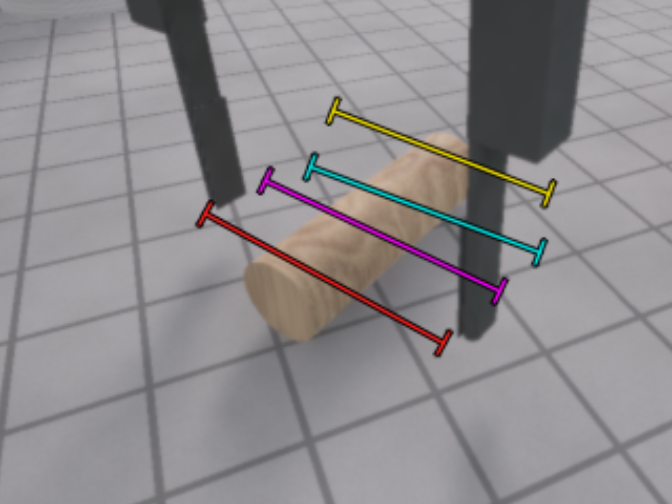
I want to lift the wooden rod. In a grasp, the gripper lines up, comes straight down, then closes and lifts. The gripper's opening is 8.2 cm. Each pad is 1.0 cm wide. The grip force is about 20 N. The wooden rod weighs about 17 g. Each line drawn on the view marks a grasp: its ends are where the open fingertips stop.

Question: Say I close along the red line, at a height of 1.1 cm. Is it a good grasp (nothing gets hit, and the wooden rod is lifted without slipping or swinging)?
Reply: Yes
